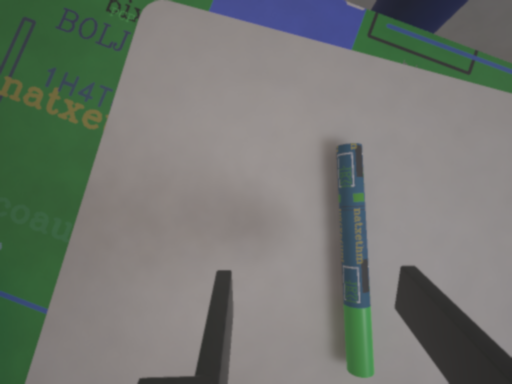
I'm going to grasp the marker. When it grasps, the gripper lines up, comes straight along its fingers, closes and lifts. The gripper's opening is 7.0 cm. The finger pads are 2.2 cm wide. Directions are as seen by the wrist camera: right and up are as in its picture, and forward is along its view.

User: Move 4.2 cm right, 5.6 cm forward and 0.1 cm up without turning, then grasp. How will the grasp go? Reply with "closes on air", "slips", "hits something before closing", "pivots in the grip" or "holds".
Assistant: holds
